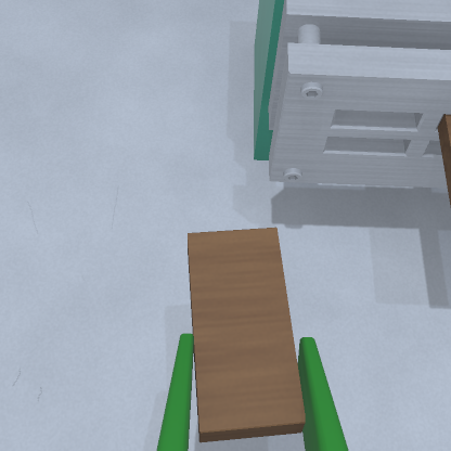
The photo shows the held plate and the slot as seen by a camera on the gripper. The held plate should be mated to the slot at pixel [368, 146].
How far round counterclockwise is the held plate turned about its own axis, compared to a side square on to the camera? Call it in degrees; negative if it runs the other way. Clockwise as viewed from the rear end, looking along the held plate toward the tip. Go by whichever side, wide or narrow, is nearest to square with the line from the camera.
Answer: -5.6

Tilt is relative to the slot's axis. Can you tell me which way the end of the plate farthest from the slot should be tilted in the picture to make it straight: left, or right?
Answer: Left

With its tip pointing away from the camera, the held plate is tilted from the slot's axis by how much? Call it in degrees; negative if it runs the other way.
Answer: 4.0

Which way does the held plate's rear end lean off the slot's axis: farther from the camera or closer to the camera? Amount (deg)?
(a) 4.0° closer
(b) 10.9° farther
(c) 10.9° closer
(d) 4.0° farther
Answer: a

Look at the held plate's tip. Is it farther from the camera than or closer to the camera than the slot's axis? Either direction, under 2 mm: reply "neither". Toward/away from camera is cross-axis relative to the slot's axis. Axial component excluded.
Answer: closer

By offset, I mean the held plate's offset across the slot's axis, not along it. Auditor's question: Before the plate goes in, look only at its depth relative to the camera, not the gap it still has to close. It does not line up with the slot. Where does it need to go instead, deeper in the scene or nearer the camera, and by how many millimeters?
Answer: Deeper in the scene, 6.6 mm

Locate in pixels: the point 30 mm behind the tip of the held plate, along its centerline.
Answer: (246, 380)

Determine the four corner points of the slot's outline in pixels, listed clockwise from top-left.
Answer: (329, 137), (411, 140), (405, 155), (325, 152)

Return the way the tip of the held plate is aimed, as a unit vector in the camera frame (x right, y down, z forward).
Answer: [-0.10, -0.75, 0.66]

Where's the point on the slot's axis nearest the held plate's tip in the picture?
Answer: (377, 246)

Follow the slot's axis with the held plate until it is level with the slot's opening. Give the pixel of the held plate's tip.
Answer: (234, 136)

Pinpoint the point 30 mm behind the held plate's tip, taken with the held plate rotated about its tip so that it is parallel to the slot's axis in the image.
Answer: (228, 385)
